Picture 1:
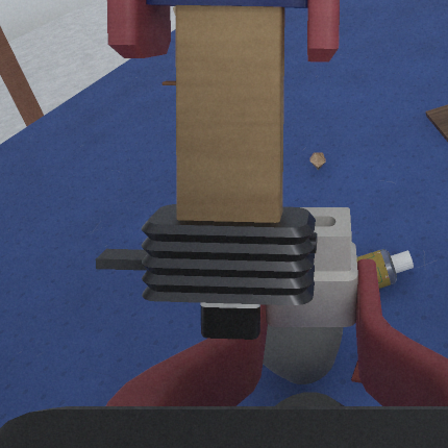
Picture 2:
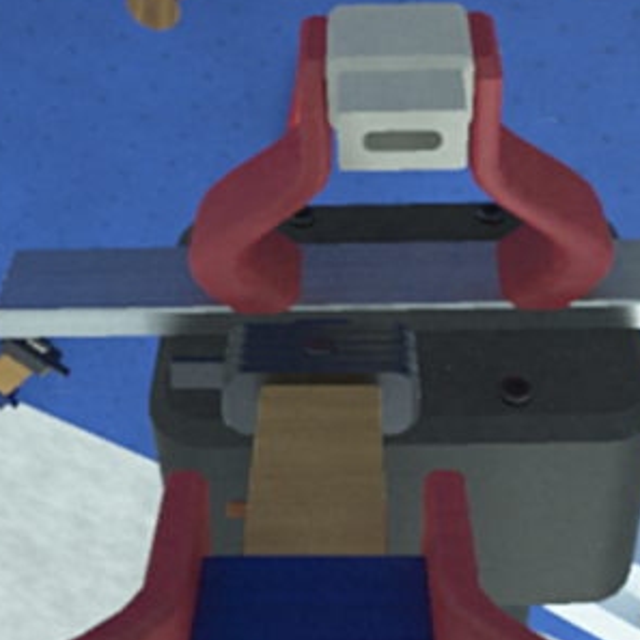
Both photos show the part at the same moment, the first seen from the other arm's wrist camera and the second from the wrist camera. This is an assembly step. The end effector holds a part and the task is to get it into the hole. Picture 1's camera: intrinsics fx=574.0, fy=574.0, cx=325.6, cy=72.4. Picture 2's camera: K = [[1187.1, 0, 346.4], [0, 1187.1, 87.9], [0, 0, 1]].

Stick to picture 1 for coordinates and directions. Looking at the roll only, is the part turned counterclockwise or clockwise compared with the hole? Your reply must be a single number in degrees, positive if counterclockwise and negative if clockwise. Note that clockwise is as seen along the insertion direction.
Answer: -1.6
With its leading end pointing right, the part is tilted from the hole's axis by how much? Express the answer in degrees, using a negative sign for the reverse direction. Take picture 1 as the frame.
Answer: -2.9
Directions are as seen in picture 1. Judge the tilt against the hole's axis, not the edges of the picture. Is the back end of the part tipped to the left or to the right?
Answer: right
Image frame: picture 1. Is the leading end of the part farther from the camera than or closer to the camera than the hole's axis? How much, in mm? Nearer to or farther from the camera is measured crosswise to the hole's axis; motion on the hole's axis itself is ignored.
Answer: 30.8 mm closer
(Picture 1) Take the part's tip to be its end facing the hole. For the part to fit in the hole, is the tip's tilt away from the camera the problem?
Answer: No
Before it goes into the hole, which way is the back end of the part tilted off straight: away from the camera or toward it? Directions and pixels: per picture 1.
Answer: The back end is tilted 17.3° away from the camera.
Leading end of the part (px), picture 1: [230, 335]
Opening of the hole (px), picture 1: [310, 221]
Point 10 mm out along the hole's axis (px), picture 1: [310, 180]
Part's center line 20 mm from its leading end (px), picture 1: [230, 210]
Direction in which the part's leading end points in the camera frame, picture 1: [-0.02, 1.00, 0.09]
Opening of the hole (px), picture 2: [402, 141]
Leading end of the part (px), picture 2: [322, 325]
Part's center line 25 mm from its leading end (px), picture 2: [319, 431]
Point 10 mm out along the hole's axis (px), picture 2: [404, 193]
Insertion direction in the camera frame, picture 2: [0.01, -0.61, 0.79]
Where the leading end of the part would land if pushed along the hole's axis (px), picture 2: [323, 311]
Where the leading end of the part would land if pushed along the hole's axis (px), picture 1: [231, 348]
